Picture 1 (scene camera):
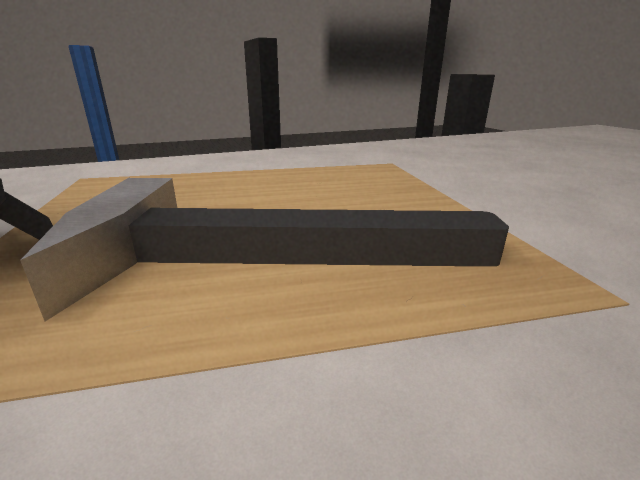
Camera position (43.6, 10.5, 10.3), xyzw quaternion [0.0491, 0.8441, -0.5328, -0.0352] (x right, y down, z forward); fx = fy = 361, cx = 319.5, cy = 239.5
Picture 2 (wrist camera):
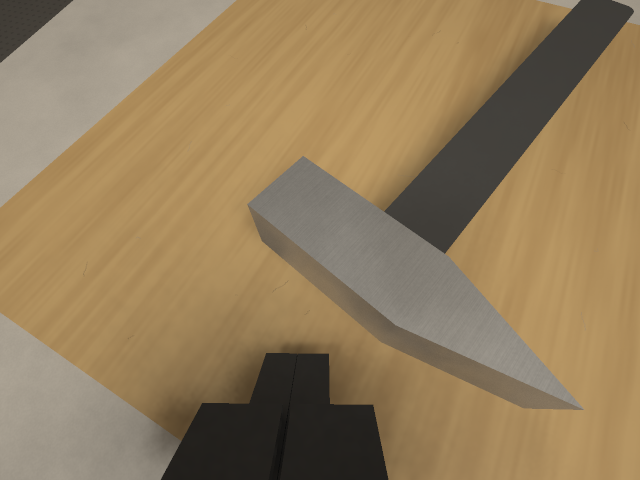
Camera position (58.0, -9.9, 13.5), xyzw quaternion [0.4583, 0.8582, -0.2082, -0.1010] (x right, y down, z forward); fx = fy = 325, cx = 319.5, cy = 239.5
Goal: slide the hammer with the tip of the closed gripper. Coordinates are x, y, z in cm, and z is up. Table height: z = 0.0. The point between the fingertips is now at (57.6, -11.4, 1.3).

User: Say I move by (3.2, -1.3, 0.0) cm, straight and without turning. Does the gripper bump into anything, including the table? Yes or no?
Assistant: No

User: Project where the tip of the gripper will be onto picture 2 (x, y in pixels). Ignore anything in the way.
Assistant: (208, 427)
